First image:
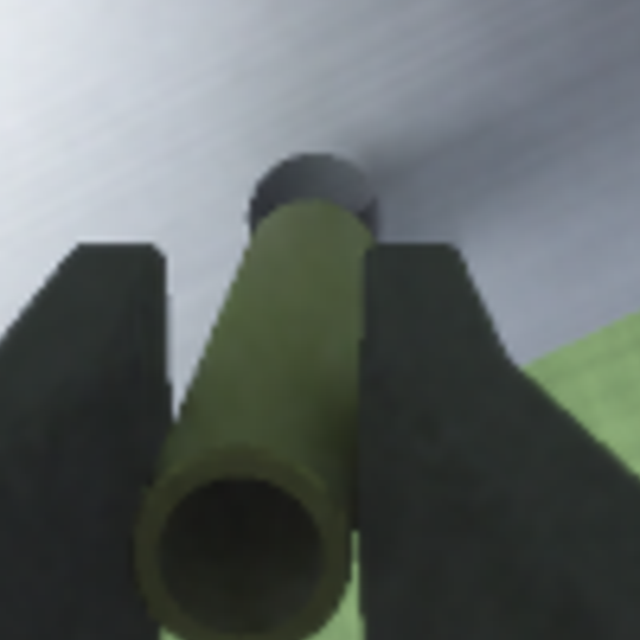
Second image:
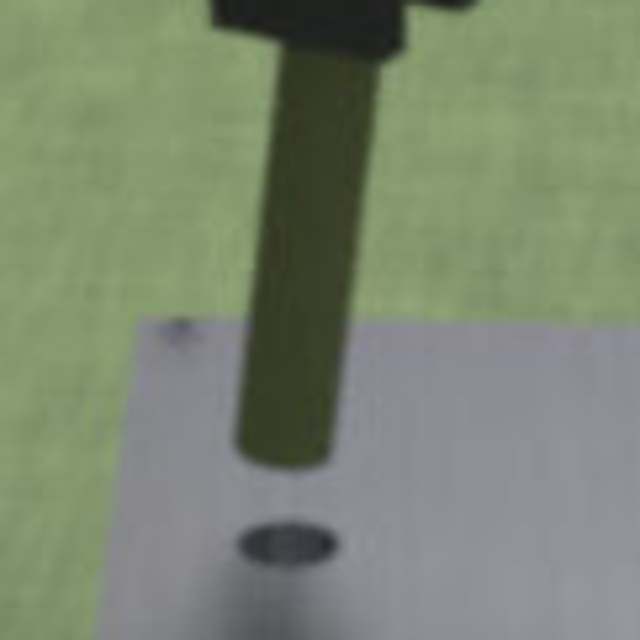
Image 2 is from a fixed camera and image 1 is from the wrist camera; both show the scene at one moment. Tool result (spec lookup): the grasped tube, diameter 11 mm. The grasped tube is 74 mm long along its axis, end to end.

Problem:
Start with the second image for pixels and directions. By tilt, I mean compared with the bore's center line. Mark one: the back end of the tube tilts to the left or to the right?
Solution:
right

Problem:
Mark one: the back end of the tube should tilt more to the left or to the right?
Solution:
left

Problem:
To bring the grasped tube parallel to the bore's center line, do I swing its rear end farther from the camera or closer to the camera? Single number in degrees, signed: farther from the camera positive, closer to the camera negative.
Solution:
2

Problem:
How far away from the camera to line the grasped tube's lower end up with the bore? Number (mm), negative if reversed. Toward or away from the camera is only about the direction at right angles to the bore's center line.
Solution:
0

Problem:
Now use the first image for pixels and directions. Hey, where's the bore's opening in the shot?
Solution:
(315, 219)

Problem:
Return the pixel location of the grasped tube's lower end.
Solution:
(312, 268)

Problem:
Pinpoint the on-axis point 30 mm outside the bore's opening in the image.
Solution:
(303, 334)

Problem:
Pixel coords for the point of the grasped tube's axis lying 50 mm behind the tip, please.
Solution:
(271, 430)

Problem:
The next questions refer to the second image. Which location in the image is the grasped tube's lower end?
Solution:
(282, 448)

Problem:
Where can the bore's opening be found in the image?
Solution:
(288, 544)

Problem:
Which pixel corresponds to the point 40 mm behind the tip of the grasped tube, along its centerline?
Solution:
(324, 111)

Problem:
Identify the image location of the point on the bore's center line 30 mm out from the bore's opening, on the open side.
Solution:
(290, 292)

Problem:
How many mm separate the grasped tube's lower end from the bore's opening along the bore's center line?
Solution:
11 mm

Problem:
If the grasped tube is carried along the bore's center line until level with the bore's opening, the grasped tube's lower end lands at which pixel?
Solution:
(282, 542)

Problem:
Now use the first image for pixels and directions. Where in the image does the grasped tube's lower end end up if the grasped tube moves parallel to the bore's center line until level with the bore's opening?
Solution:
(316, 228)

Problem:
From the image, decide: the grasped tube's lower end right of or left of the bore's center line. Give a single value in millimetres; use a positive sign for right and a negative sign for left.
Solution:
0
